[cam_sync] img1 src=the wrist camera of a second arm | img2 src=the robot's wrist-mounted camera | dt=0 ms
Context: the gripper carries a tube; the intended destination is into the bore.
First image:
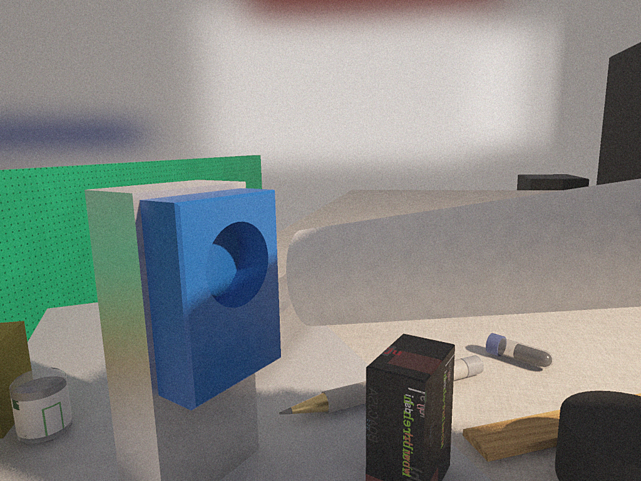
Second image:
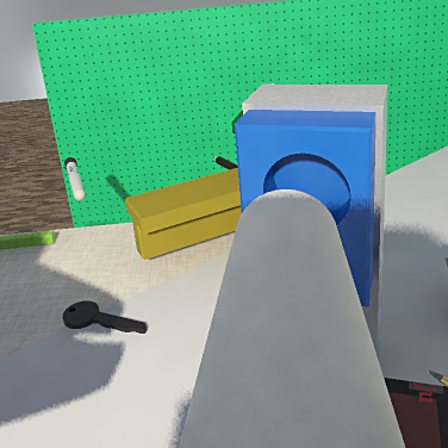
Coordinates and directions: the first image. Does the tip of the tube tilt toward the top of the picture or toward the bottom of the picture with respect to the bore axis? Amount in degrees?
15 deg down
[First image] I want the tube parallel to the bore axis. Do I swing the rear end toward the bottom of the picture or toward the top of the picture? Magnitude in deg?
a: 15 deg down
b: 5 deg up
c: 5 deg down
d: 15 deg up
a
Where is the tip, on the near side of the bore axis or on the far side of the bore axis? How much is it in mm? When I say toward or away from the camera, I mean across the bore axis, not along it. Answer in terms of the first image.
0.0 mm
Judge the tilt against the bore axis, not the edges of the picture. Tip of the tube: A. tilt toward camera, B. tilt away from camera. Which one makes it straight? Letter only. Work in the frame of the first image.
B
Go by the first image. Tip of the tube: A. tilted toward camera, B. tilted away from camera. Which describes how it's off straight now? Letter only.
A
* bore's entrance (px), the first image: (239, 264)
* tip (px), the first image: (308, 277)
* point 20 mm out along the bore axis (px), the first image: (281, 272)
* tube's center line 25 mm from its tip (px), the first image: (381, 269)
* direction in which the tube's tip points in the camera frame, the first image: [-0.91, 0.13, 0.39]
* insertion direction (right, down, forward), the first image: [-0.82, -0.10, 0.56]
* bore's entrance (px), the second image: (305, 194)
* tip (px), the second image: (286, 239)
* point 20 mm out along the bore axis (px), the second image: (294, 220)
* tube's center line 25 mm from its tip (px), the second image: (286, 272)
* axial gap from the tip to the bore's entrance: 32.0 mm
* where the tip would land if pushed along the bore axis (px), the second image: (305, 194)
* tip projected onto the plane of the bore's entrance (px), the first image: (239, 264)
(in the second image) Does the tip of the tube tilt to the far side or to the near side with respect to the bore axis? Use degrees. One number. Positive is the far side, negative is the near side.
+15
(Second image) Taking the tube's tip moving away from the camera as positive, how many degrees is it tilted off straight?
15°
